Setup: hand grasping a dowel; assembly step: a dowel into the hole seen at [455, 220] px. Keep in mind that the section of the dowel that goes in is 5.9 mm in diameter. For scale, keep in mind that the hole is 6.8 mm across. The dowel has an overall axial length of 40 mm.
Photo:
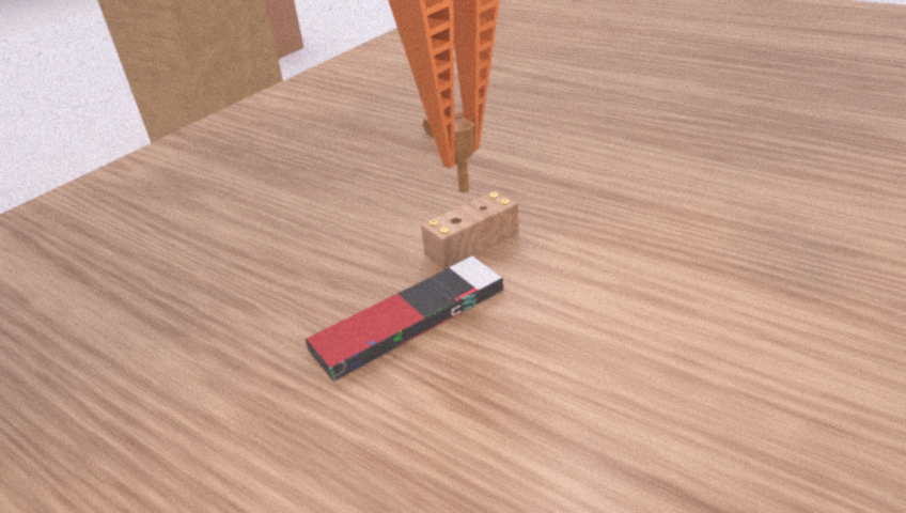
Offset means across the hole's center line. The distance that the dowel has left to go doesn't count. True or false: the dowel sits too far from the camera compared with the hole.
True

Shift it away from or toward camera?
Toward

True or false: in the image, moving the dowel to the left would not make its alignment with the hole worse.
True

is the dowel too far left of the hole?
no

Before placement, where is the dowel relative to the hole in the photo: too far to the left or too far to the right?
It's too far to the right.

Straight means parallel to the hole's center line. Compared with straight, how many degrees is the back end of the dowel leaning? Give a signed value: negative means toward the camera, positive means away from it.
-2.7°

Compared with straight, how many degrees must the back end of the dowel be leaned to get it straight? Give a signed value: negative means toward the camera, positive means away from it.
+2.7°

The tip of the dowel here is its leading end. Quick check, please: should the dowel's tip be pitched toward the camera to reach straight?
Yes
